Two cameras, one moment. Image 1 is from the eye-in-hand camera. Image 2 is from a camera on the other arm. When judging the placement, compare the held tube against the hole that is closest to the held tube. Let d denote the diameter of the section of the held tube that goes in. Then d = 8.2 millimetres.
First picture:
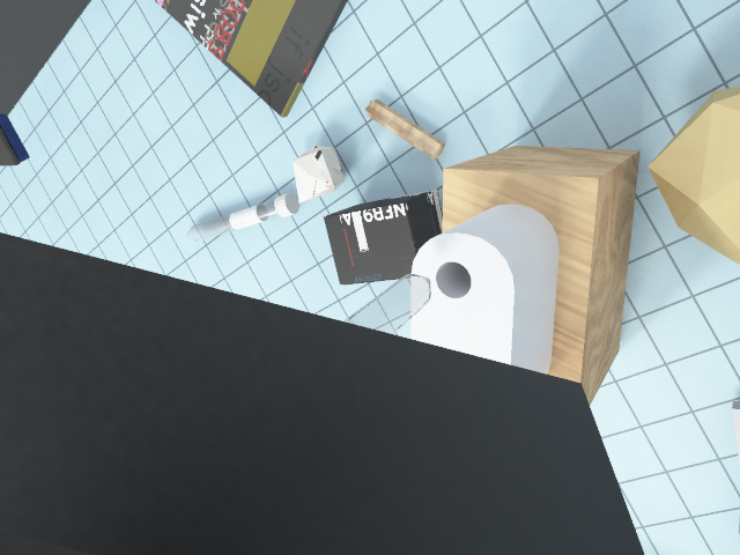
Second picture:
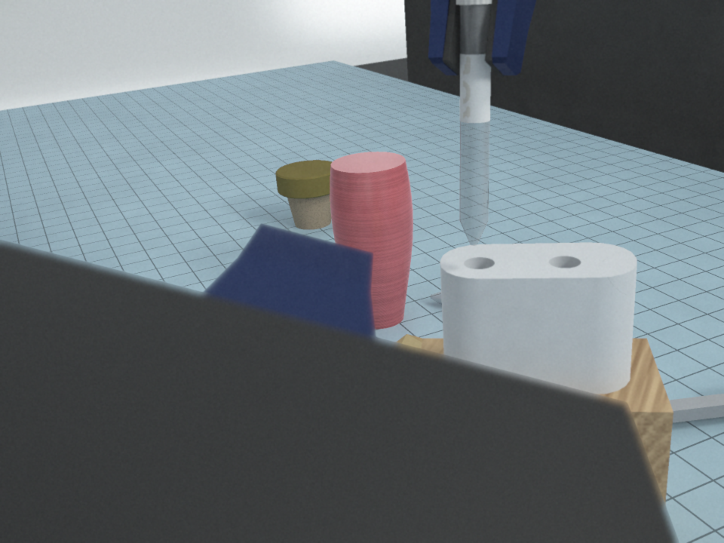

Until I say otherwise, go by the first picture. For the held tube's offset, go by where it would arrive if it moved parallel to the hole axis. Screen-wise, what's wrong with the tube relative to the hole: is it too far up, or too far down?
It's too far up on the screen.
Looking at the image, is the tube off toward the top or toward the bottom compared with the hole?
It's off toward the top of the image.
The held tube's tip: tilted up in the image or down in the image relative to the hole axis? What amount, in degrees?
Up, 2°
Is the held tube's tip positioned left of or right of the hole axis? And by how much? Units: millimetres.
Left, 3.6 mm
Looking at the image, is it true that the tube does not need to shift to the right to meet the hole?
No
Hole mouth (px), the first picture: x=453, y=280
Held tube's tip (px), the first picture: x=426, y=281
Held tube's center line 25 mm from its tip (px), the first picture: x=379, y=319
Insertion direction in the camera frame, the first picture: [0.51, -0.27, 0.82]
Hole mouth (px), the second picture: x=479, y=263
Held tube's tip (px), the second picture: x=473, y=244
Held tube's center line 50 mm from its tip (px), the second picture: x=475, y=69
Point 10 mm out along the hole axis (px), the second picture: x=478, y=231
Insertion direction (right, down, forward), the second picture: [0.08, 0.92, 0.40]
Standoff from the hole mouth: 7.4 mm
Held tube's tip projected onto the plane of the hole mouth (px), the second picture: x=474, y=268
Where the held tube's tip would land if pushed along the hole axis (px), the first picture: x=439, y=272
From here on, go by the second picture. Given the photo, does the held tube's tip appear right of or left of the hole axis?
Left
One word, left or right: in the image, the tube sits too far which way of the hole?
left
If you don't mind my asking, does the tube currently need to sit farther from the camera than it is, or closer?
farther
